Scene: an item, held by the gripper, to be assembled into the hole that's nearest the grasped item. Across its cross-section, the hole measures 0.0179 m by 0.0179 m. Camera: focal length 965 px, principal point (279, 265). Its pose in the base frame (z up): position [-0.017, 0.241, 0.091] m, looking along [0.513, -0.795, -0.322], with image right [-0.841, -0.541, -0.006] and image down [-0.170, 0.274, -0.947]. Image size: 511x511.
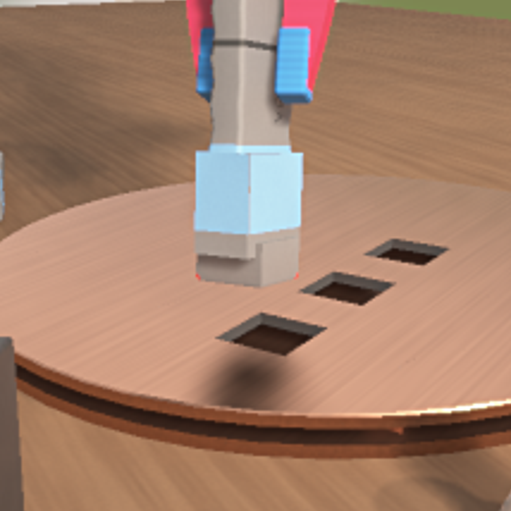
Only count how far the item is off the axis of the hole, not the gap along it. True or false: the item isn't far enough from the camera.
False
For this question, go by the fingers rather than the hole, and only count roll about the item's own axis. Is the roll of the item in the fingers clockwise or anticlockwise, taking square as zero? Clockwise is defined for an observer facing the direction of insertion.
clockwise
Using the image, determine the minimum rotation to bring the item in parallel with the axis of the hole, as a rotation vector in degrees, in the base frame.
[-10, -4, 0]
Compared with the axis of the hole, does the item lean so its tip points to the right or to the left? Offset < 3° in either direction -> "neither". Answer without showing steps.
neither
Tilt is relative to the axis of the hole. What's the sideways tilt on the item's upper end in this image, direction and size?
Right, 2°
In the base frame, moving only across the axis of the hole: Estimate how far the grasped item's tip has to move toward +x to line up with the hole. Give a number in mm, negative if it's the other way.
-6
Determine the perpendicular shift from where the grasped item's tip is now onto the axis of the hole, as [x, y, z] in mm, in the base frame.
[-6.5, 0.4, 0.0]
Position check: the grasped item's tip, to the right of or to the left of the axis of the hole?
left
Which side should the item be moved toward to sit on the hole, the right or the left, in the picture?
right
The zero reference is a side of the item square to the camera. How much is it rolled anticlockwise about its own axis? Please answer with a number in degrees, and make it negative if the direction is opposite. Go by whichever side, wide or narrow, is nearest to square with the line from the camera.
-31
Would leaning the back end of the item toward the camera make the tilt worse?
No
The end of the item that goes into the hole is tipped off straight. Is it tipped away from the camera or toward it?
toward
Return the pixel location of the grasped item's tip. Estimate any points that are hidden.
(247, 279)
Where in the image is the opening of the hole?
(272, 333)
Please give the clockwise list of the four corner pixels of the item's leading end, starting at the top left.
(198, 280), (236, 272), (295, 278), (260, 287)
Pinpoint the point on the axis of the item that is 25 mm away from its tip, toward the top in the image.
(250, 164)
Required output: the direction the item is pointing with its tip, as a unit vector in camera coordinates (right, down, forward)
[-0.03, 0.99, 0.14]
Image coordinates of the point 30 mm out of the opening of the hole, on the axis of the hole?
(271, 199)
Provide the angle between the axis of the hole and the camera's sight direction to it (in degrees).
67
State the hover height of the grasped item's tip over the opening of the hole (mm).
11
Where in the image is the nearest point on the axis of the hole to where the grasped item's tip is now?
(271, 285)
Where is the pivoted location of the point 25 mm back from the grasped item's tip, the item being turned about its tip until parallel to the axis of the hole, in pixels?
(245, 166)
